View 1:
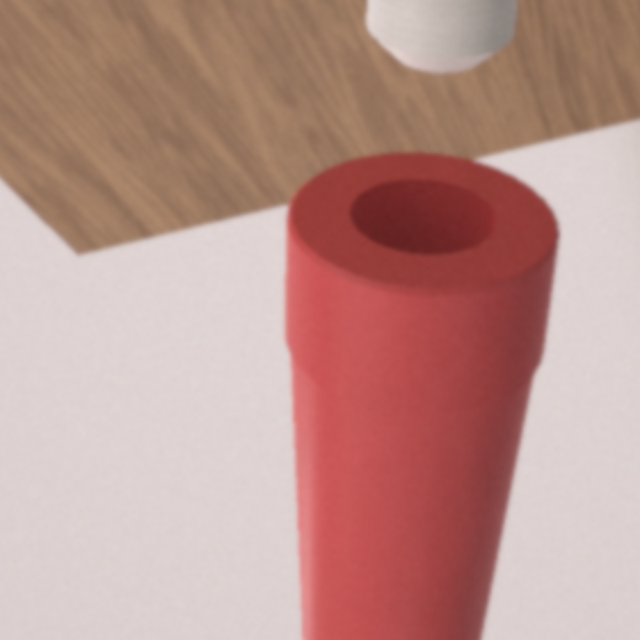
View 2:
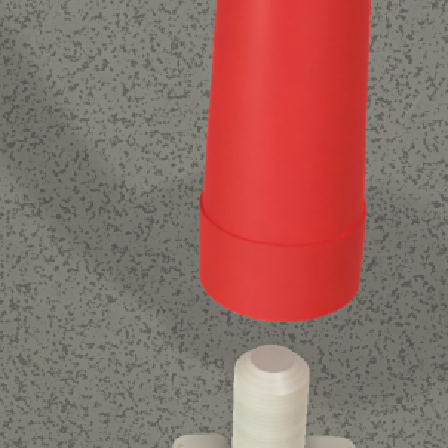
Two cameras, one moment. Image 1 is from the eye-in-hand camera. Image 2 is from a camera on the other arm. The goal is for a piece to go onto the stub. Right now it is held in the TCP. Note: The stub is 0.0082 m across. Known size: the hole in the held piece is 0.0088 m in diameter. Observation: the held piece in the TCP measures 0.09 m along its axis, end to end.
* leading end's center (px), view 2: x=279, y=275
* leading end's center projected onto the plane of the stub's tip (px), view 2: x=274, y=359
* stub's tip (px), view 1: x=437, y=54
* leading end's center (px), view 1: x=423, y=215
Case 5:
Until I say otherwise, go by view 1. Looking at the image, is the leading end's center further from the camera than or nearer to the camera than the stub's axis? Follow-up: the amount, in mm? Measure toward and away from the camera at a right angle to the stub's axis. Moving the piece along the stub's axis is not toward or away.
further, 0.3 mm
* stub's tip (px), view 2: x=272, y=358
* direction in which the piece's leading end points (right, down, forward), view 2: [-0.02, 0.89, 0.45]
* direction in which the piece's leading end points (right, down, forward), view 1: [0.03, -0.86, -0.51]
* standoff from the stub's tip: 10.8 mm
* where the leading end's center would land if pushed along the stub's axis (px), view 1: x=435, y=52
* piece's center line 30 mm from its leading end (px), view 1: x=395, y=576
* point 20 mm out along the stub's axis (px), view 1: x=415, y=341
